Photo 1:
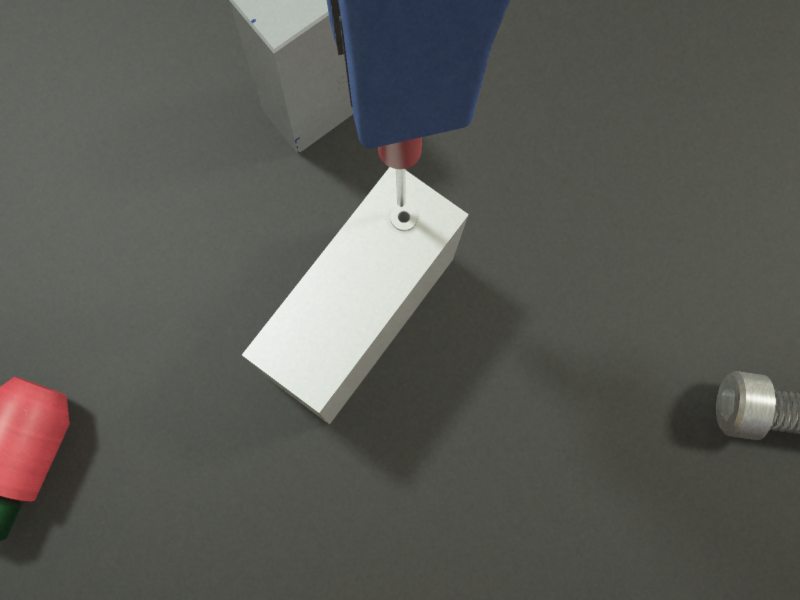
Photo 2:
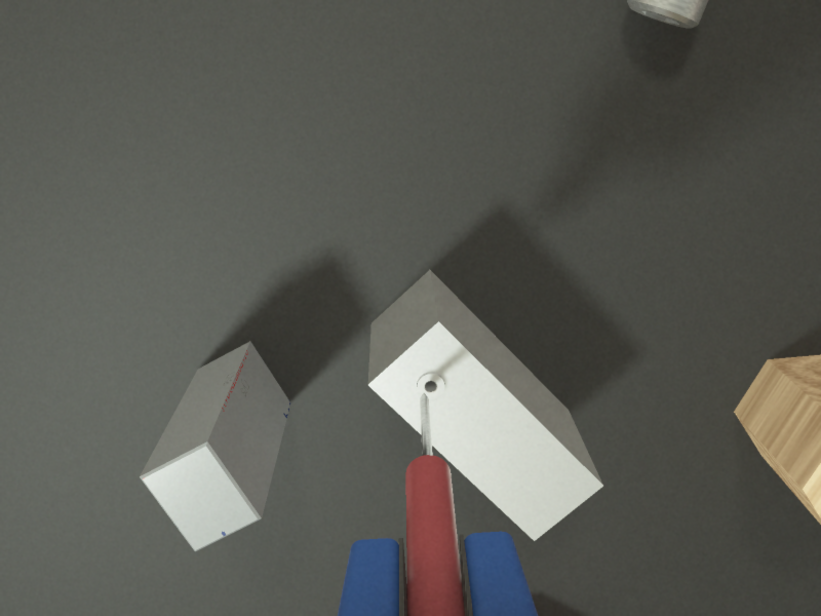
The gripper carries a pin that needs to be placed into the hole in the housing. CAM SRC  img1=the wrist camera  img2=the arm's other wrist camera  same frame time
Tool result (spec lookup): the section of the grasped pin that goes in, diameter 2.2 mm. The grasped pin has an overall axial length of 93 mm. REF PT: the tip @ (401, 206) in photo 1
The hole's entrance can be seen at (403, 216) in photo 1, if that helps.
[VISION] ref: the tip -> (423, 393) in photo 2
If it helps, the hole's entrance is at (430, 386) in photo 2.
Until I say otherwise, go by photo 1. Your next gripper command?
Tilt the pin's rear end 2 degrees right, pivoting on its tip. Move the pin 1 mm right and 2 mm closer to the camera. Then push it straight in.
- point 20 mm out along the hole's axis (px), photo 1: (406, 189)
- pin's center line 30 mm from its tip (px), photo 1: (400, 159)
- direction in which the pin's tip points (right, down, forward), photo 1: [0.01, 0.22, 0.98]
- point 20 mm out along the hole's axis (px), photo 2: (435, 424)
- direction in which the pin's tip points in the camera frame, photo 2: [-0.01, -0.36, 0.93]
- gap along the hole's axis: 3 mm
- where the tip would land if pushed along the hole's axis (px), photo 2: (423, 388)
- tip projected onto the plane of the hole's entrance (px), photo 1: (401, 210)
